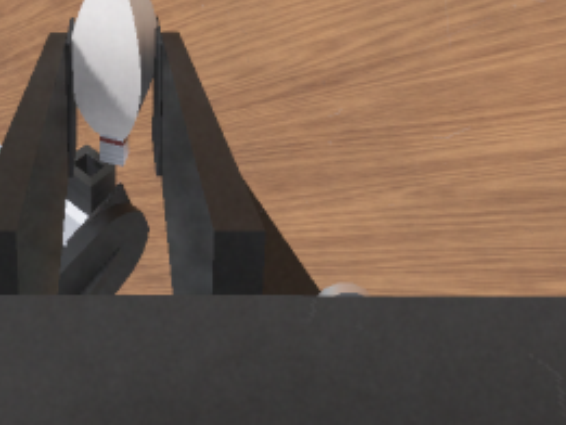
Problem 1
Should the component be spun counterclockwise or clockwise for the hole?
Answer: Clockwise
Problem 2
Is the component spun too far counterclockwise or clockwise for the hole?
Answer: Counterclockwise
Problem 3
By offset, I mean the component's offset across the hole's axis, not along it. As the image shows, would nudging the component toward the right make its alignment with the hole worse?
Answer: Yes
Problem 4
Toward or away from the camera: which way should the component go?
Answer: Away from the camera
